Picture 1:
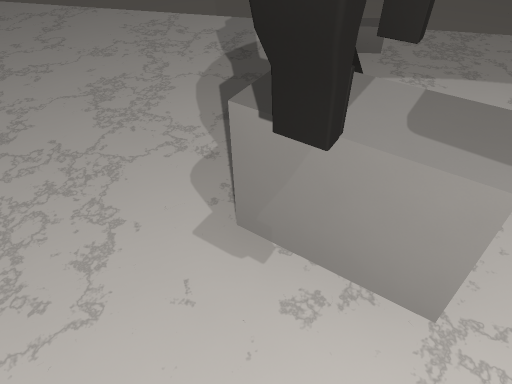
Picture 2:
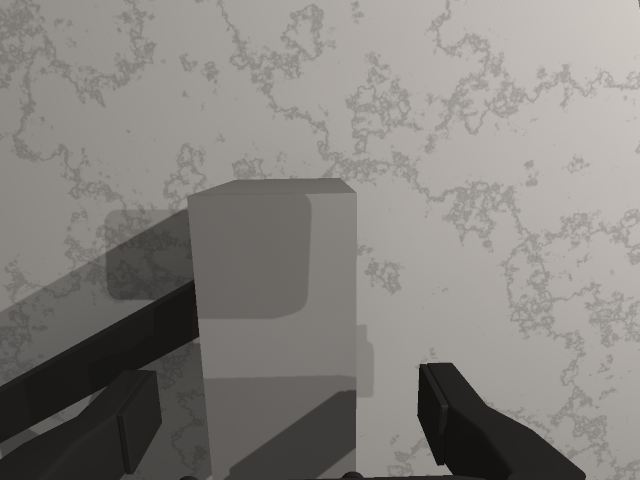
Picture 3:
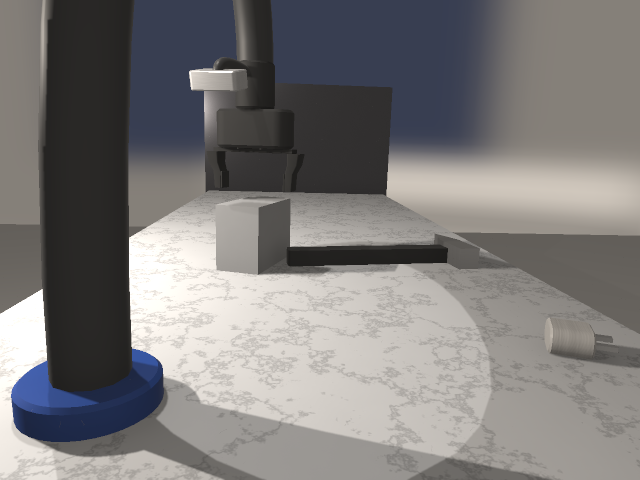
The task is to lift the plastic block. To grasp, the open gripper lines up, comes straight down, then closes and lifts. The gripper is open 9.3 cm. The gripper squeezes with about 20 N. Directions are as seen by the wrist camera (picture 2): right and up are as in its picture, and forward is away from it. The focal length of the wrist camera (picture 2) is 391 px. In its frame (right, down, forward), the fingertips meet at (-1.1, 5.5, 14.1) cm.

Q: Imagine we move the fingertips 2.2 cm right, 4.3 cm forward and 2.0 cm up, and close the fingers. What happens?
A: A finger hits the plastic block on the way in.

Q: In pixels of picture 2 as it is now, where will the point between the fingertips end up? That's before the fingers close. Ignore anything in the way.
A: (344, 314)

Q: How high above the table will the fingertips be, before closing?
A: 6.1 cm
